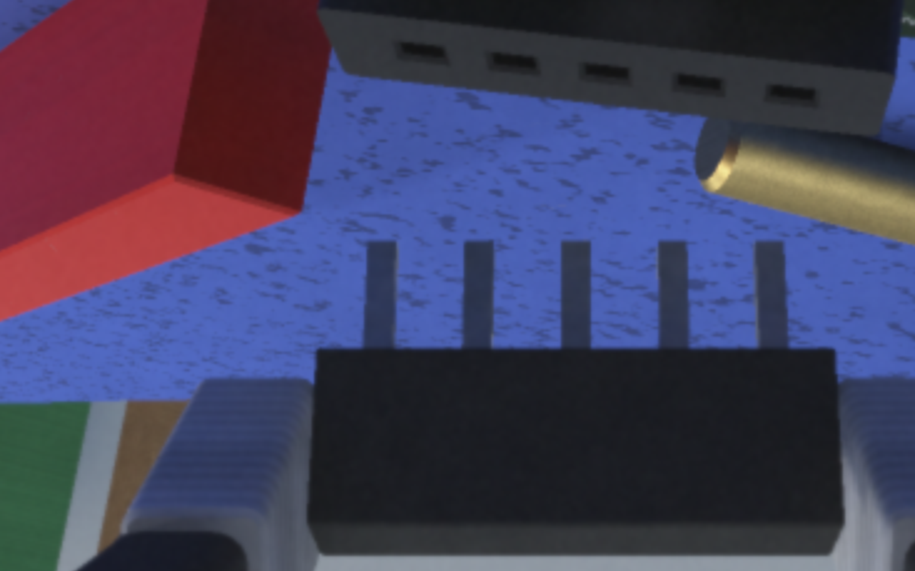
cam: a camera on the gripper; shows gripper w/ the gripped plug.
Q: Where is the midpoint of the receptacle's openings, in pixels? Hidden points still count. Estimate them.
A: [605, 74]
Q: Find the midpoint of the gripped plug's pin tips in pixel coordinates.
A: [575, 245]
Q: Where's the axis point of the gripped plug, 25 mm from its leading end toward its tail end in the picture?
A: [575, 539]
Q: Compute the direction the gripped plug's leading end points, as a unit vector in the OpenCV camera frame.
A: [0.00, -0.92, 0.40]
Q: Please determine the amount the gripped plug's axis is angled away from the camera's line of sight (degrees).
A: 66°
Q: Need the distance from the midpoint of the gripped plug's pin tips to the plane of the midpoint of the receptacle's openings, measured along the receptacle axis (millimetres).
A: 15.5 mm
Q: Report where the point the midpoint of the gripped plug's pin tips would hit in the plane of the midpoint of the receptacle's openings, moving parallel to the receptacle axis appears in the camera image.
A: [600, 72]
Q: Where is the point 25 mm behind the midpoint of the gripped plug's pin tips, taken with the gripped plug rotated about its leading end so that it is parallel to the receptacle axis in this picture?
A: [532, 545]
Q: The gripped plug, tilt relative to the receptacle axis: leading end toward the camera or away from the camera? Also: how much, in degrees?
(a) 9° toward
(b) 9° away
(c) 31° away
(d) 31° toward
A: b
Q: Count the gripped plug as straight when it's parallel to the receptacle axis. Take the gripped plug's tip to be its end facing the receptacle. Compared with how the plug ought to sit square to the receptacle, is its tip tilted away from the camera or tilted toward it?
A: Away from the camera
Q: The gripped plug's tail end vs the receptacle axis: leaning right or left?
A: Right
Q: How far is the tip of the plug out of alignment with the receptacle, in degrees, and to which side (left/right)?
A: 8 degrees, left
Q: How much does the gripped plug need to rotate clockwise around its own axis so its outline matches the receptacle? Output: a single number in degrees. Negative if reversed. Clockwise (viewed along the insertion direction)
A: -2
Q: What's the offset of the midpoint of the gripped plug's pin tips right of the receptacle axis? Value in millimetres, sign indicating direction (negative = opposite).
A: -0.4
